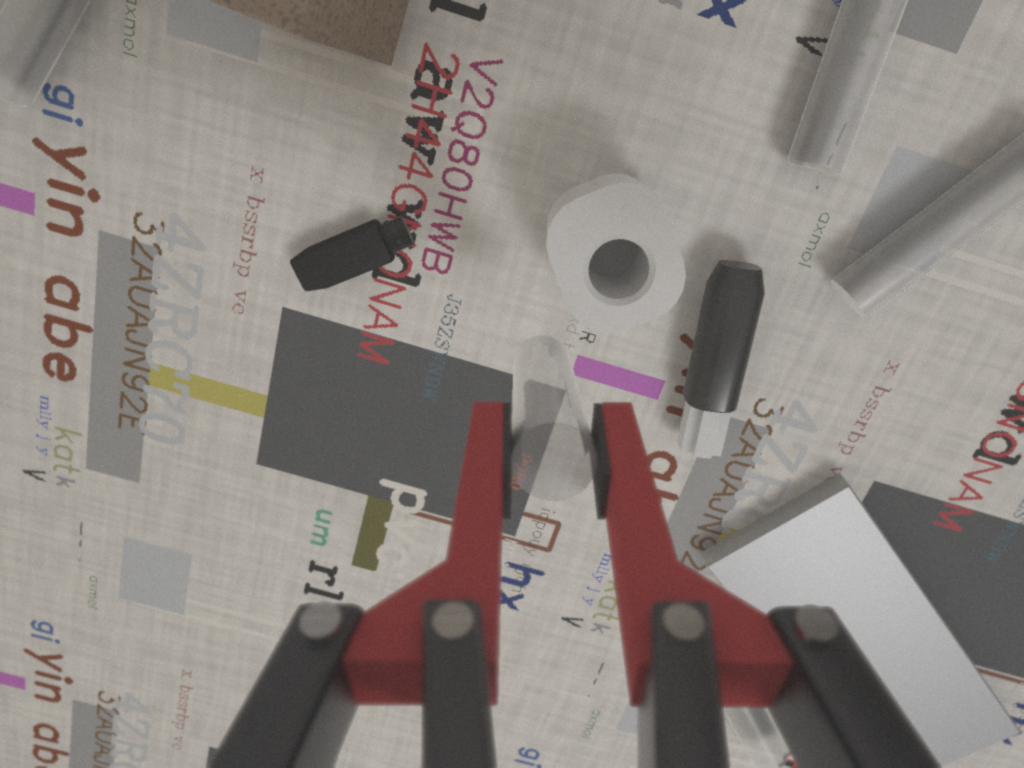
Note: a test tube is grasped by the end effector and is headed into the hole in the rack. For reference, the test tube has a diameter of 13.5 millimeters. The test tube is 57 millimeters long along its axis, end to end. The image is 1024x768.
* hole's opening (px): (619, 270)
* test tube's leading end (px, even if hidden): (541, 361)
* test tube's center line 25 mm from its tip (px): (545, 395)
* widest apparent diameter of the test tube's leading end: 51 px
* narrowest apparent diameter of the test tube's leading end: 49 px
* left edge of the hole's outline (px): (589, 275)
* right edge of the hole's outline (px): (649, 265)
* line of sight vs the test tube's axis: 16.1°
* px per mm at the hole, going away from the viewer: 4.2
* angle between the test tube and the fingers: 21.1°
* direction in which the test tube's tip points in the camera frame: [0.00, -0.31, 0.95]
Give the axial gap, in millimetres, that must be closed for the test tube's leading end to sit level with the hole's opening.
Unclear when looking along the axis: about 5 to 22 mm. A side view would settle it.
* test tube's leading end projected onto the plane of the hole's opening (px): (542, 350)
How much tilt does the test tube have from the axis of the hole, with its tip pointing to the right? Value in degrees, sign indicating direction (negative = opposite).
-3.3
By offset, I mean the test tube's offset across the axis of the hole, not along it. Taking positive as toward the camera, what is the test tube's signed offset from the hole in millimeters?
-16.9 mm
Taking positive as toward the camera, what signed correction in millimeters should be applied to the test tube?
+16.9 mm
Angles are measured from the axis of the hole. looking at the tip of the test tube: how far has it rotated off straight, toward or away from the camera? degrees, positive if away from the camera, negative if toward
+3.1°
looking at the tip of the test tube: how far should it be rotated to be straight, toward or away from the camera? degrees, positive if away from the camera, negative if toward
-3.1°
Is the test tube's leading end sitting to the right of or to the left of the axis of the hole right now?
left
